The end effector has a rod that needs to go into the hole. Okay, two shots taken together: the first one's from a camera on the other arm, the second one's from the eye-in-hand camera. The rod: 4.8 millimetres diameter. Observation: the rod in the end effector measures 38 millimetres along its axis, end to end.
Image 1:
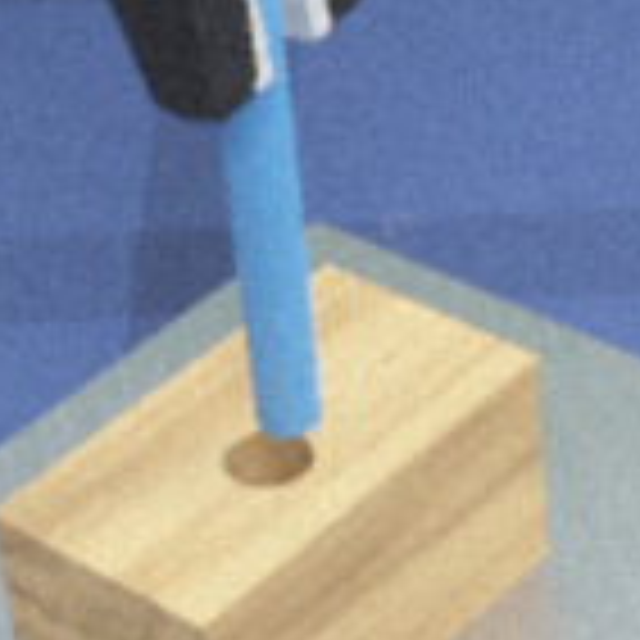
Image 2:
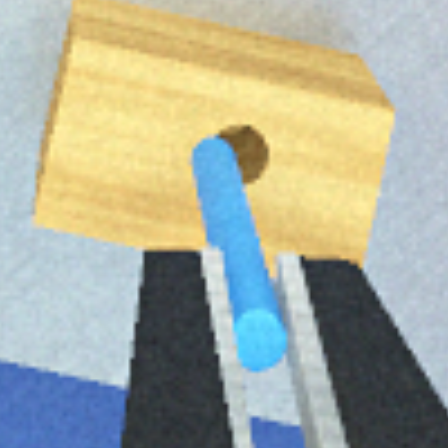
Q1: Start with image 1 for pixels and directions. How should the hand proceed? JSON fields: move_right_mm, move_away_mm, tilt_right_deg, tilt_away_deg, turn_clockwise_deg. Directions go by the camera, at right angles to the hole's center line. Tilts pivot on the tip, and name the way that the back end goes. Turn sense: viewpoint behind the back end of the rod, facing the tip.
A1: {"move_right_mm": -1.8, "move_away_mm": -2.5, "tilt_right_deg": 0, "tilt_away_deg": 0, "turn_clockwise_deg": 0}
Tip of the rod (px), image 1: [289, 419]
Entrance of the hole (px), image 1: [268, 459]
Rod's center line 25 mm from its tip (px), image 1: [254, 114]
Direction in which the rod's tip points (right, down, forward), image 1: [0.05, 0.74, 0.67]
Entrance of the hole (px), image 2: [239, 155]
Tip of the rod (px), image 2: [212, 158]
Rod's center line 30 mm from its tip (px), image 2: [246, 295]
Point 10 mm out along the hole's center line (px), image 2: [250, 193]
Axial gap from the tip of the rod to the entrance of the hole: 1.4 mm
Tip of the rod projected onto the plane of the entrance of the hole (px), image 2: [211, 153]
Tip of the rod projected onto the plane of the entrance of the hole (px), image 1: [291, 434]
